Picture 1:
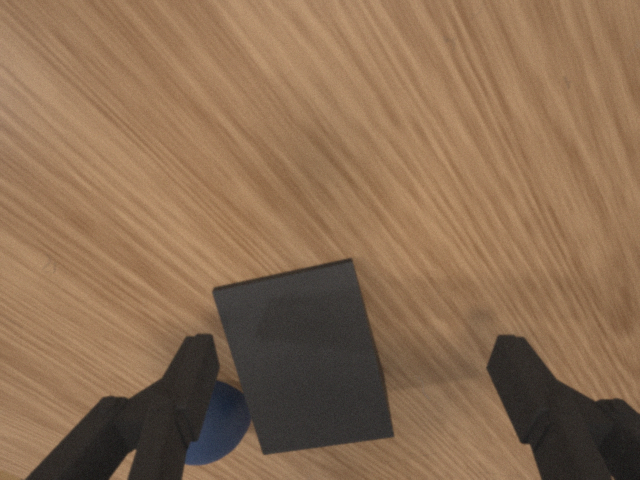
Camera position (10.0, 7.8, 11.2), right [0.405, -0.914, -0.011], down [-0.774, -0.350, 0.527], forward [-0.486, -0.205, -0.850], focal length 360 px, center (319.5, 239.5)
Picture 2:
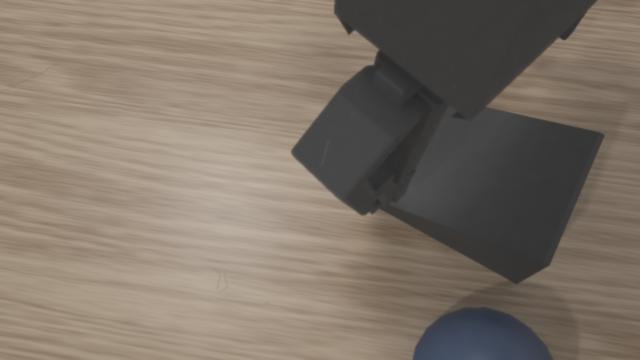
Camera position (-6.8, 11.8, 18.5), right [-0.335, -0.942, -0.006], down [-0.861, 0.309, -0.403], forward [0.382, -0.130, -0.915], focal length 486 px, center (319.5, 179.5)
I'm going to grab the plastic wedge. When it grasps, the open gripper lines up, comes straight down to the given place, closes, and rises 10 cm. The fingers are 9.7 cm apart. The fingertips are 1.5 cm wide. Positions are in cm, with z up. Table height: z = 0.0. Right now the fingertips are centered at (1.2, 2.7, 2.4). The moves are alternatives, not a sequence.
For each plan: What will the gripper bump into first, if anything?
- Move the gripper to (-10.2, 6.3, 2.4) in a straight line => The plastic wedge
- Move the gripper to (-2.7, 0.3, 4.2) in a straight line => Nothing
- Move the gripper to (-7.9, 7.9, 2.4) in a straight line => The plastic wedge
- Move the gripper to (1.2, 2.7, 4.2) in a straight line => Nothing
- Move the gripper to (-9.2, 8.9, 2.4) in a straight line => The plastic wedge
